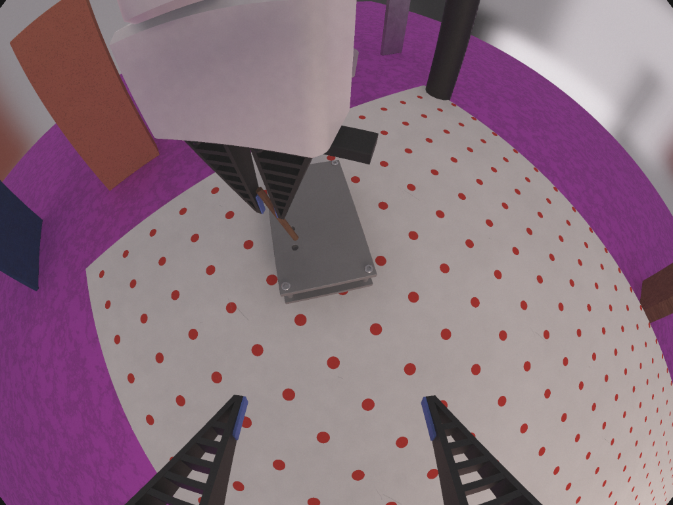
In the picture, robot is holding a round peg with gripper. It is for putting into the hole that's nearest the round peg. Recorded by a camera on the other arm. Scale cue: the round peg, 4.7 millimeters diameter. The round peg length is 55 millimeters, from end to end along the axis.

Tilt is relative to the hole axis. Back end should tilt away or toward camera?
toward

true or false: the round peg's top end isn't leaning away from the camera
false

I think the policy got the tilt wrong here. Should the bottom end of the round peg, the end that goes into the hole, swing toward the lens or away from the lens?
away

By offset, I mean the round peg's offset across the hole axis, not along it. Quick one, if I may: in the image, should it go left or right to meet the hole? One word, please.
left

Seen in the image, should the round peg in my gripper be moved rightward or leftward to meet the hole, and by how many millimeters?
Leftward, 2.4 mm

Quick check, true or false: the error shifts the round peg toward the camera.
False

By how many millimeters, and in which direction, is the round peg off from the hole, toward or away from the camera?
3.1 mm away from the camera

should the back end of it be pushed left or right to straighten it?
right
